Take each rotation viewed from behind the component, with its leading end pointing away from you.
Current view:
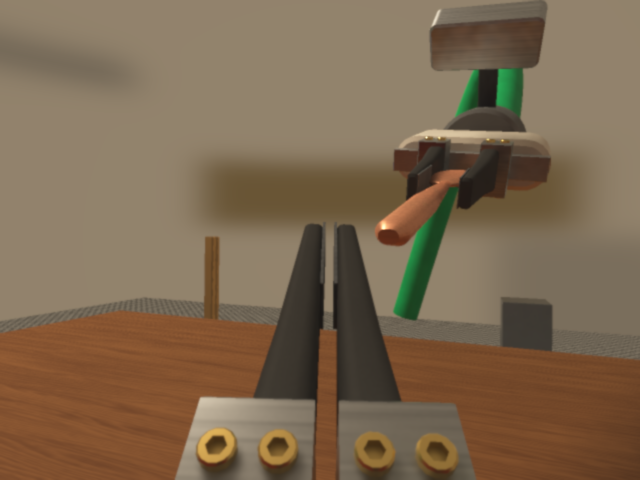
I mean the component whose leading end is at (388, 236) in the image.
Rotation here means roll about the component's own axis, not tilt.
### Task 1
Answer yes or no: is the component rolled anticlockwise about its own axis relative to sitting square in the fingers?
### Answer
No
